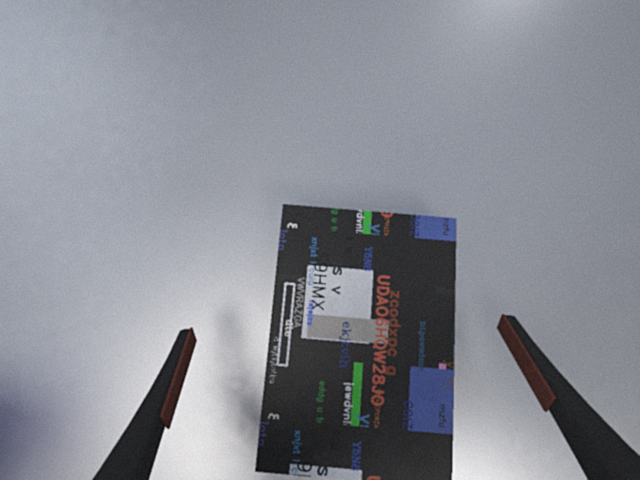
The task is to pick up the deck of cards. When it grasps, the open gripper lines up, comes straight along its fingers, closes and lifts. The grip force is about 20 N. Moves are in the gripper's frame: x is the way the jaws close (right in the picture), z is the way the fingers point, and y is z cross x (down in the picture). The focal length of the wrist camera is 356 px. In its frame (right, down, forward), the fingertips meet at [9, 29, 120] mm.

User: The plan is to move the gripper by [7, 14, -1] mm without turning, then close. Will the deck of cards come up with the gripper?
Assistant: Yes.

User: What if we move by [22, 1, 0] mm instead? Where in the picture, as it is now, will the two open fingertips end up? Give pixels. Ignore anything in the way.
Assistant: [260, 332] and [561, 319]
